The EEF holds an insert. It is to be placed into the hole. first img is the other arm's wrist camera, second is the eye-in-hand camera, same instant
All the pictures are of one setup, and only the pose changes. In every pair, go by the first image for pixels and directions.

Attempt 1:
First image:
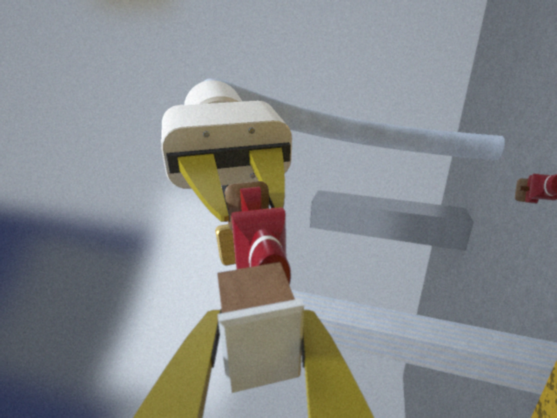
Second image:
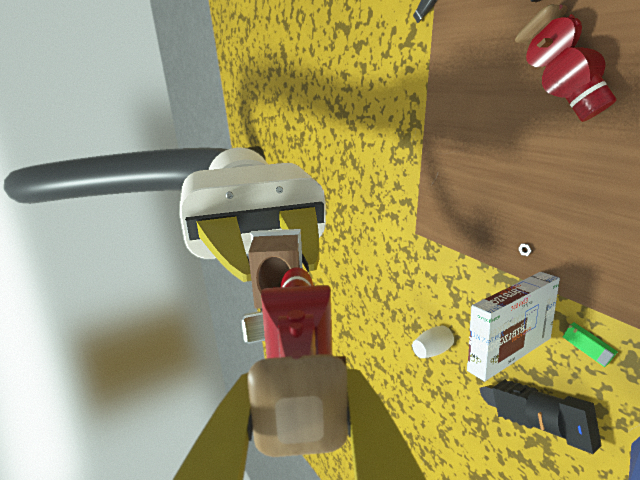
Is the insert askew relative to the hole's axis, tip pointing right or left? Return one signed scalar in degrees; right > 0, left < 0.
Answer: -0.5
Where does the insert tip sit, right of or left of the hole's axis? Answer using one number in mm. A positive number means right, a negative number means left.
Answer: 11
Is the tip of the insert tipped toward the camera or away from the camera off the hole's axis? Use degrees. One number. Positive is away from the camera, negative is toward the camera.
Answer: -6.1
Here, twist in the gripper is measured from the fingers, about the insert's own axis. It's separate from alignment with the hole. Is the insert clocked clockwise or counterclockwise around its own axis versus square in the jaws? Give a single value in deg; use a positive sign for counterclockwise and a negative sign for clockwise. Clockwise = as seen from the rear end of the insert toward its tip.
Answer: 0.2
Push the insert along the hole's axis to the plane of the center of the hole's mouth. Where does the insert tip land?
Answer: [278, 293]
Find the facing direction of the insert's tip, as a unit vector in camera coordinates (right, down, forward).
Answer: [0.22, 0.38, -0.90]

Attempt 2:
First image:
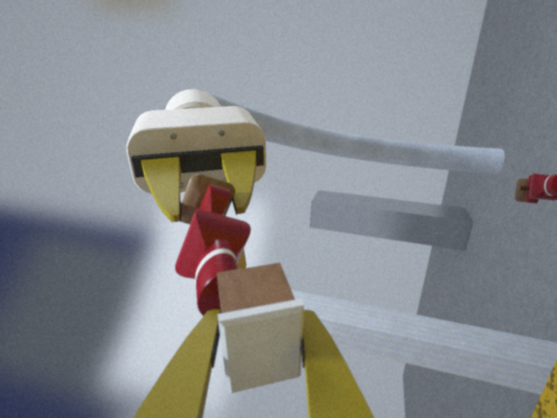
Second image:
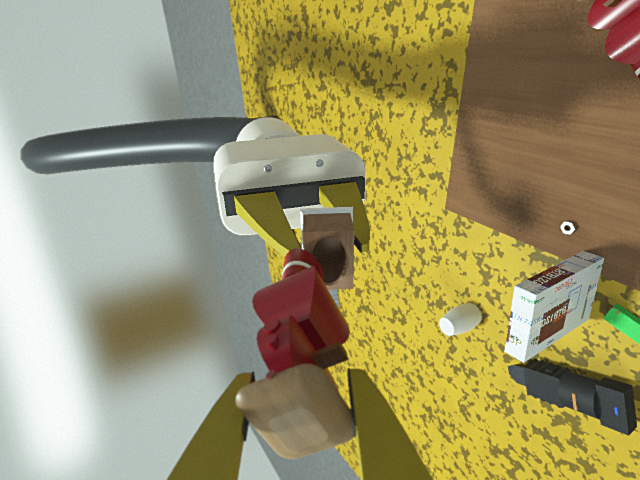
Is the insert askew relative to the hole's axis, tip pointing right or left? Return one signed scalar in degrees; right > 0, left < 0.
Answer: 0.0
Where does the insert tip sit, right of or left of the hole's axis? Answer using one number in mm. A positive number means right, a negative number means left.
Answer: -11
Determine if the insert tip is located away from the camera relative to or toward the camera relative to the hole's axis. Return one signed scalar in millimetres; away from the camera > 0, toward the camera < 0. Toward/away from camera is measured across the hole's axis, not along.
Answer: -3
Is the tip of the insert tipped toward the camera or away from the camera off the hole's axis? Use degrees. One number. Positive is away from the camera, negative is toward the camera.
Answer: 0.0
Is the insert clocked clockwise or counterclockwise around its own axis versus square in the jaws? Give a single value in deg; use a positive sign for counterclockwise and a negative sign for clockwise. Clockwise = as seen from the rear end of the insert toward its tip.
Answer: 24.8
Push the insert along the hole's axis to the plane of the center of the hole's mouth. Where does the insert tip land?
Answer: [220, 301]
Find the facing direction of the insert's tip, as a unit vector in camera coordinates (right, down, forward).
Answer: [0.25, 0.47, -0.85]

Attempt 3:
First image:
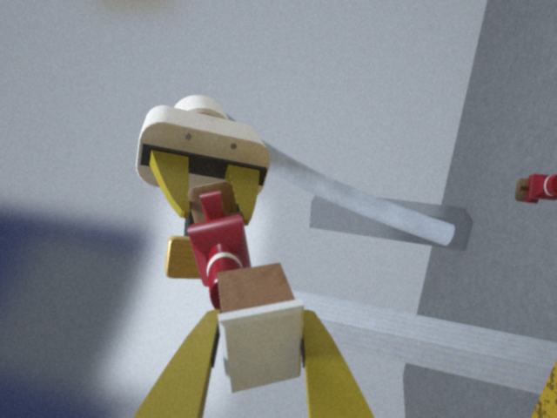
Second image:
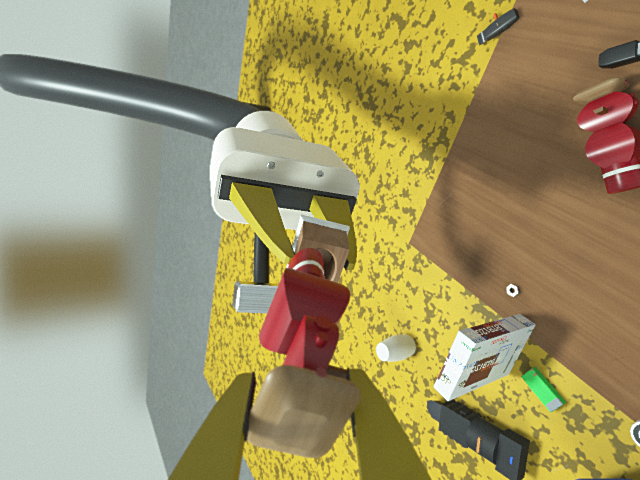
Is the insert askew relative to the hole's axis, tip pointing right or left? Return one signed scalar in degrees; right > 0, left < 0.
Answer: 0.0
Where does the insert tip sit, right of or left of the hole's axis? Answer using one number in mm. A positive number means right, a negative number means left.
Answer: -8
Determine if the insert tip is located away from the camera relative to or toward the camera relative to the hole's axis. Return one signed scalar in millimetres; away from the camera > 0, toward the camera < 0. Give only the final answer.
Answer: 4
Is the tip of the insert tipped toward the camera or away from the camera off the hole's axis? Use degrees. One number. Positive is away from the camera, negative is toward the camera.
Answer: 0.0
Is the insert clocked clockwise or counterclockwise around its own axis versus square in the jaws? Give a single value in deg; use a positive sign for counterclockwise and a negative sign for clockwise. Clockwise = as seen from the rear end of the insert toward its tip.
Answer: -22.6
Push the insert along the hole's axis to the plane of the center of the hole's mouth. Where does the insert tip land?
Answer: [232, 312]
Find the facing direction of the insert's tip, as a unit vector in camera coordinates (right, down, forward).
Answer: [0.25, 0.47, -0.85]
